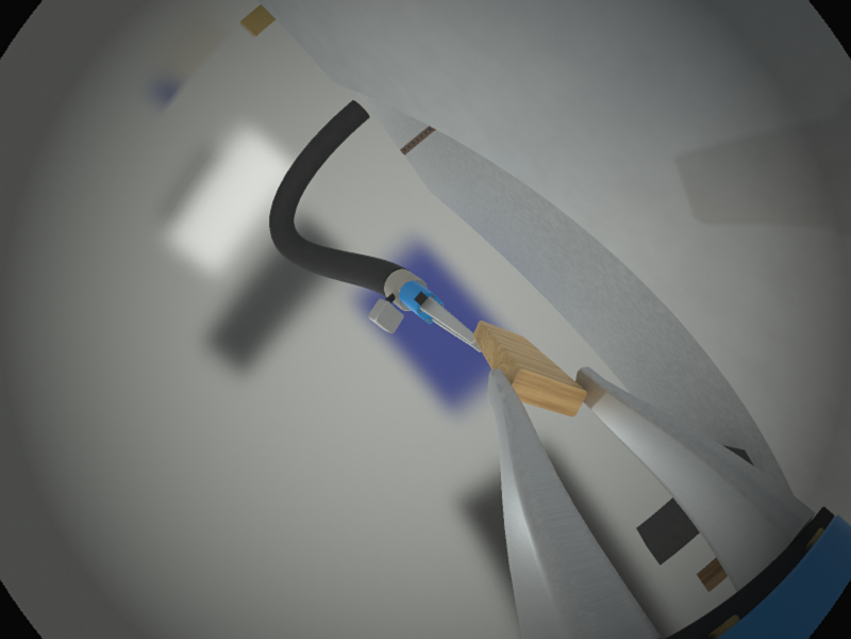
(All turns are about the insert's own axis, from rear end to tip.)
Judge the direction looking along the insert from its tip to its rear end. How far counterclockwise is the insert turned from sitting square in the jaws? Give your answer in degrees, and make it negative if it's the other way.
+19
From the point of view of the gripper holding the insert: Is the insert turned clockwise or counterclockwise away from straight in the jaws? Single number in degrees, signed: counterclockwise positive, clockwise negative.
-19
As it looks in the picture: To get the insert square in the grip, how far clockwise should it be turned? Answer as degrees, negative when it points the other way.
-19
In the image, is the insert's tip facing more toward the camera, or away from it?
Away
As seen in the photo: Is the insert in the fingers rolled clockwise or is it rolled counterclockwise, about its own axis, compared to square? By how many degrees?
Clockwise, 19°
